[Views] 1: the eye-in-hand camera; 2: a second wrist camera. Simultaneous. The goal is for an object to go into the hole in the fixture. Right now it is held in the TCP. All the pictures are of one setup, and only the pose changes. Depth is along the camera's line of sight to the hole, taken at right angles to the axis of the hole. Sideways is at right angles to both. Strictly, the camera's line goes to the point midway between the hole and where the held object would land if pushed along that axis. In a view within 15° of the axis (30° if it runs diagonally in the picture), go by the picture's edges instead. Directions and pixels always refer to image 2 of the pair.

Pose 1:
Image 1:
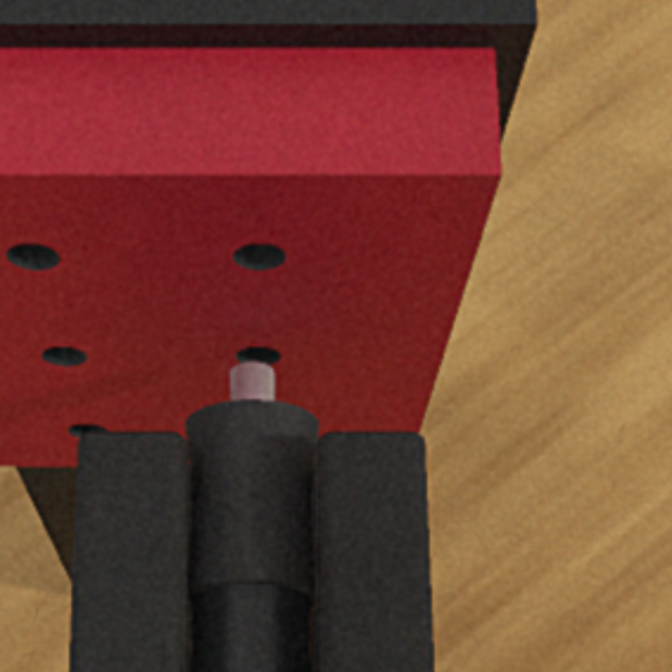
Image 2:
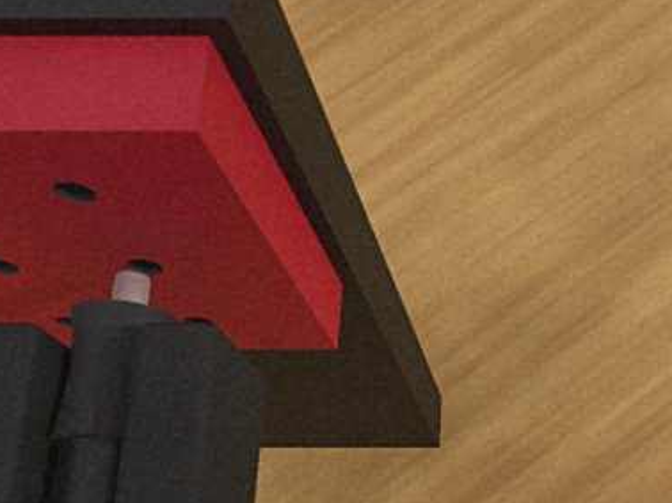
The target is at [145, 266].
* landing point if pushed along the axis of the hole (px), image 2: [135, 261]
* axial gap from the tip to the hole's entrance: 2 mm

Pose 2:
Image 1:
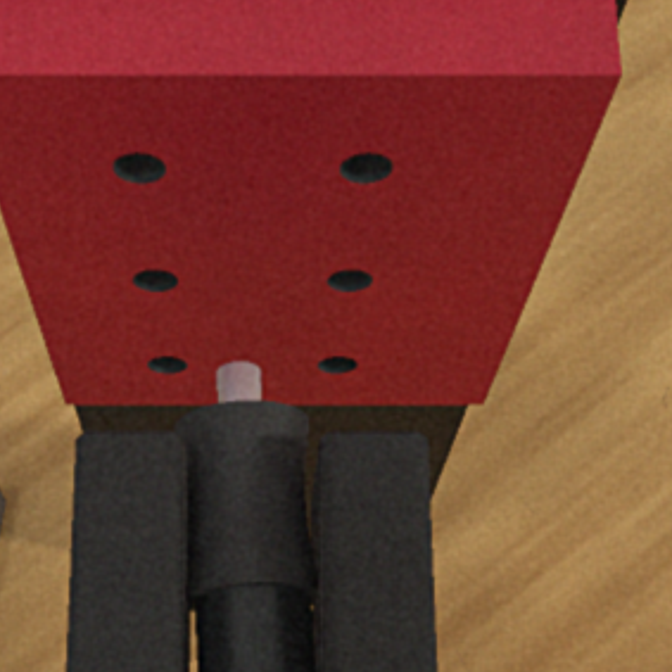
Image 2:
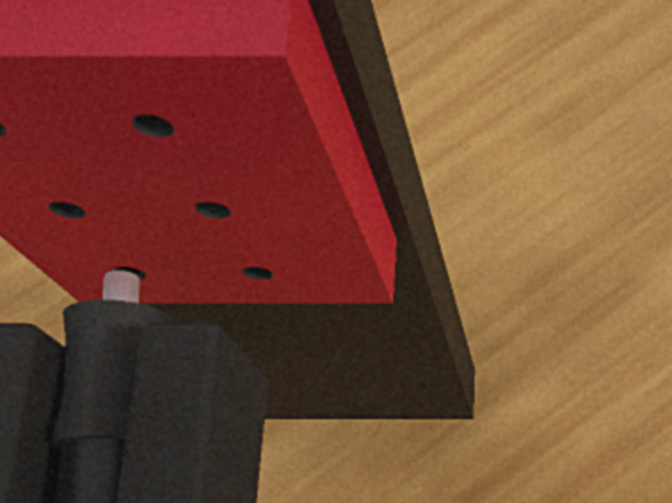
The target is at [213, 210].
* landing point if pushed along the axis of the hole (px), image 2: [131, 212]
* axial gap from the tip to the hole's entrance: 9 mm

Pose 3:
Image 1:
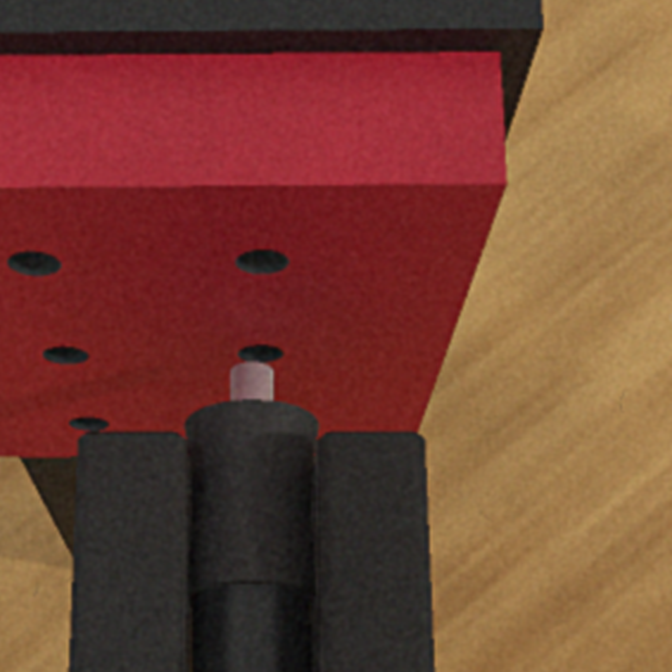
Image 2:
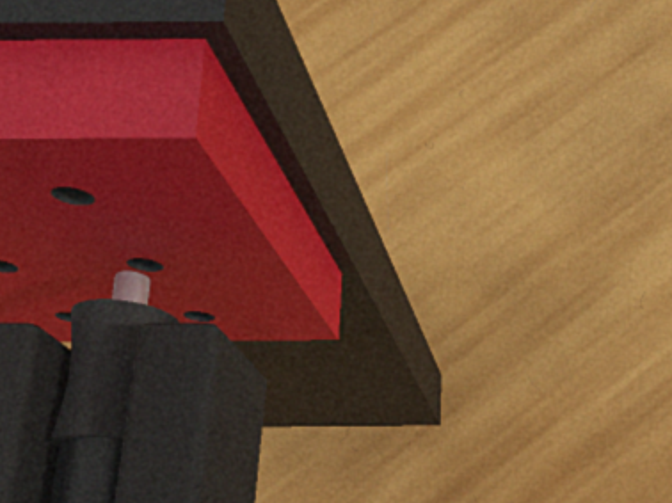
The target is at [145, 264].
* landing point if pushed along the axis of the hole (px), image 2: [134, 261]
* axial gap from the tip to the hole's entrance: 2 mm

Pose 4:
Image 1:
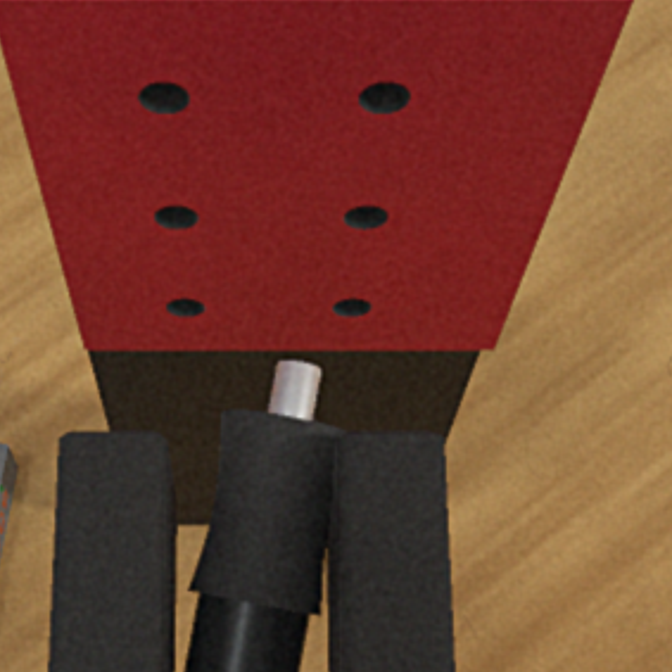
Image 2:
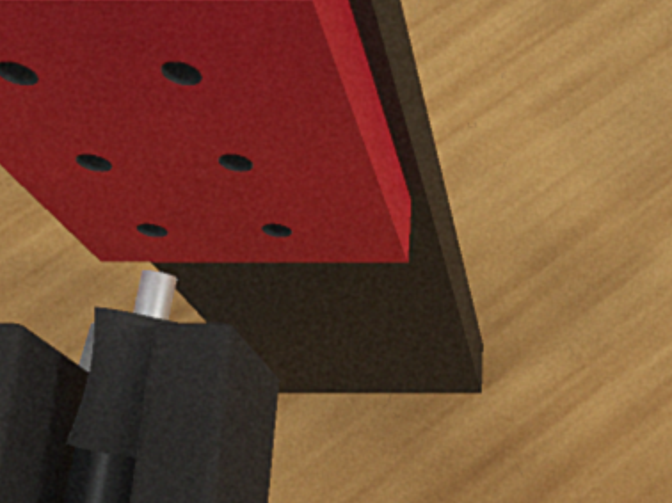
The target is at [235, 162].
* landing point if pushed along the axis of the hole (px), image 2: [176, 151]
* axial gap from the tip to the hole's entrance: 16 mm

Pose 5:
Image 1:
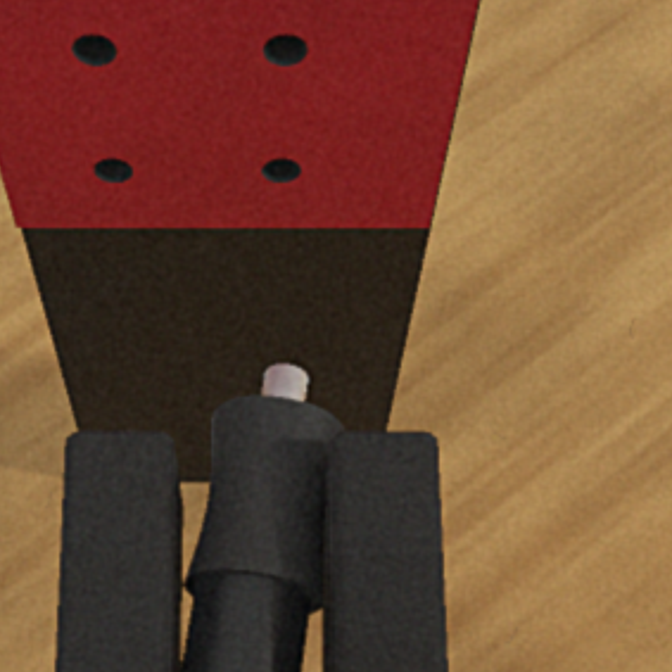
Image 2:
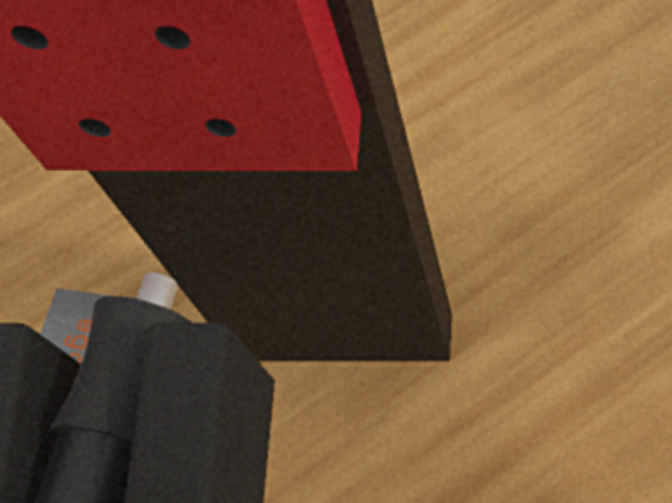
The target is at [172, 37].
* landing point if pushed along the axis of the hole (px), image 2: [194, 79]
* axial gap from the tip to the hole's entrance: 30 mm
